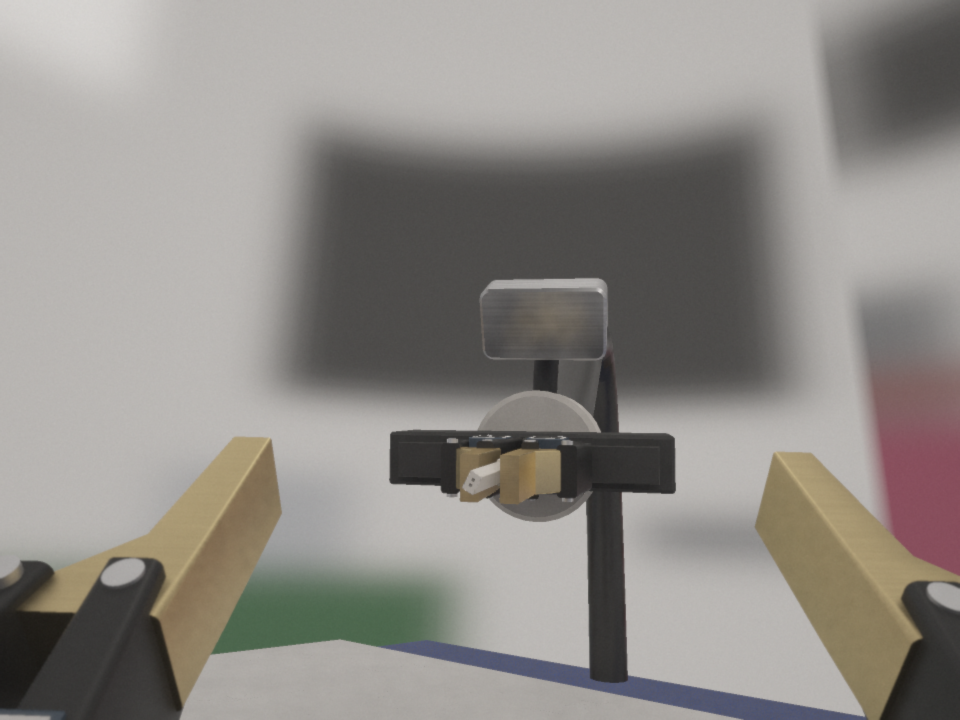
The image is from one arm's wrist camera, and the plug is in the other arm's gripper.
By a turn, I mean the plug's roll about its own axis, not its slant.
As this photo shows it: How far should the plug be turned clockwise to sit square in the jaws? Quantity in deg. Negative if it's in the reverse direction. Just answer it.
-29

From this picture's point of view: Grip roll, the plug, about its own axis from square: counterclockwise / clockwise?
clockwise

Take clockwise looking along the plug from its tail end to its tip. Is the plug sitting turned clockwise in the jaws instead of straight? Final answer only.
no
